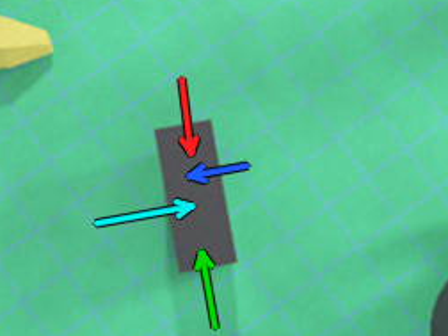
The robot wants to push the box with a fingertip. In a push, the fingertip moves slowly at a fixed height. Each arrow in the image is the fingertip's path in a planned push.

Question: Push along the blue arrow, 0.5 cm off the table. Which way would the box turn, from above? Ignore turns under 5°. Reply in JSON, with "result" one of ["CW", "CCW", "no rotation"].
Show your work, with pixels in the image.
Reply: The push goes from (246, 165) to (189, 176).
In the image, it goes mostly left.
The center of mass is at (196, 201). Projected to the push's height, it's at (197, 206).
The push's line passes above the center of mass.
Pushing left, above the center of mass, turns it counterclockwise.
Answer: {"result": "CCW"}
